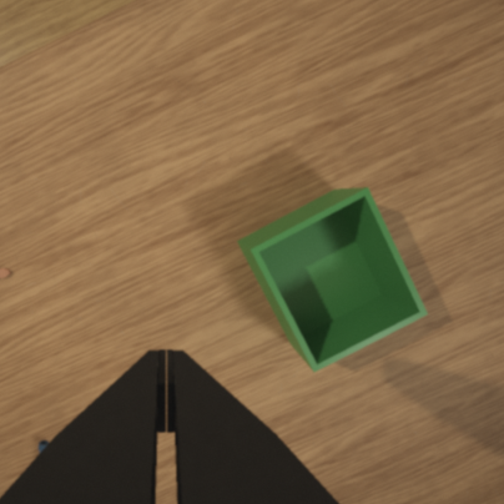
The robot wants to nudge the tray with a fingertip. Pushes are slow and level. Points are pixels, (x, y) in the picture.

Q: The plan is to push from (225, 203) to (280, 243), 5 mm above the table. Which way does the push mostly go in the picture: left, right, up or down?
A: right

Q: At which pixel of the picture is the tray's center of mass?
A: (322, 273)

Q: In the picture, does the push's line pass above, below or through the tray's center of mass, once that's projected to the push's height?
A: Through it

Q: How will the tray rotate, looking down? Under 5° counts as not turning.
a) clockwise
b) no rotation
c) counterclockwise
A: b
